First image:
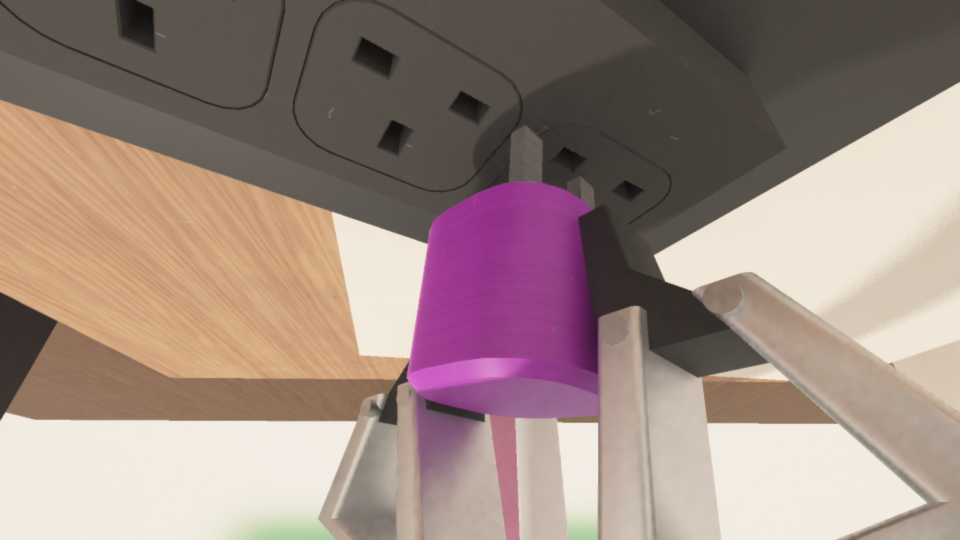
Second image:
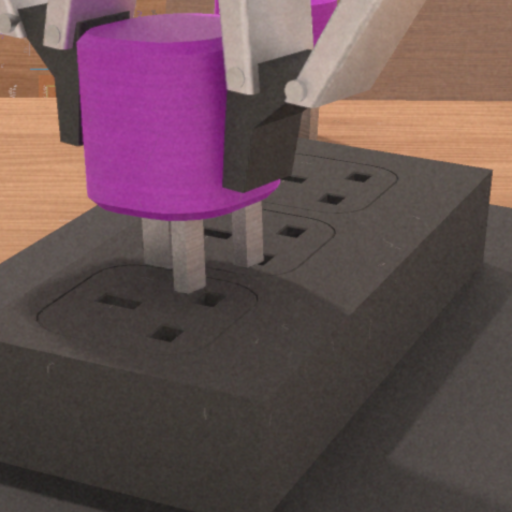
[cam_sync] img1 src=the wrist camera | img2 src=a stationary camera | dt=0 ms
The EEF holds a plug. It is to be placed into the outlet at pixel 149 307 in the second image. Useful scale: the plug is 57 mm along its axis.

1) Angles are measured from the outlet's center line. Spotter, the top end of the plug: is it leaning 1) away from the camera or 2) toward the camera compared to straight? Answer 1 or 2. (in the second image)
1
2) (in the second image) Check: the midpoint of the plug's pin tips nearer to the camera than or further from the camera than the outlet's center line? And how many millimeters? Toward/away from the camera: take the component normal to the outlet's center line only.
16.4 mm further
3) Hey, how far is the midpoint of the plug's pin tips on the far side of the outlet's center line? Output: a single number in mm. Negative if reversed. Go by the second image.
16.4
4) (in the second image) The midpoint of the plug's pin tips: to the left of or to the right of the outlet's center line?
Right
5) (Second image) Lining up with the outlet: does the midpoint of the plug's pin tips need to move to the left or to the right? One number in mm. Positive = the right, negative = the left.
-8.5
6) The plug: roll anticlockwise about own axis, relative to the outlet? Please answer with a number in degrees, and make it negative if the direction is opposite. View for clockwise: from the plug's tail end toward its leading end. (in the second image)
-14
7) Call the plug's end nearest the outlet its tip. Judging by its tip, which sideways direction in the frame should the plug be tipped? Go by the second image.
Left
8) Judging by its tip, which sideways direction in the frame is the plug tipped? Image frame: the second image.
Right
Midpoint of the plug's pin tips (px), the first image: x=525, y=177
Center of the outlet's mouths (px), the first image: x=574, y=196
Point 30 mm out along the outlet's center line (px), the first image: x=589, y=289
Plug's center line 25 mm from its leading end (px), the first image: x=522, y=261
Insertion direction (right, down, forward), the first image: [0.00, -0.85, 0.52]
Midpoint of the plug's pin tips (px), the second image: x=187, y=270
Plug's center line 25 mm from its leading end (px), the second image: x=182, y=166
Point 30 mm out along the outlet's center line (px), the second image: x=152, y=179
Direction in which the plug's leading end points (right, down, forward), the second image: [0.03, 0.95, 0.32]
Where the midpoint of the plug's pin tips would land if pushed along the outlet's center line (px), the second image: x=187, y=281
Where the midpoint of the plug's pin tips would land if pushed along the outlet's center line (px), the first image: x=524, y=170
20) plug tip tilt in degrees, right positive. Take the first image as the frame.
5
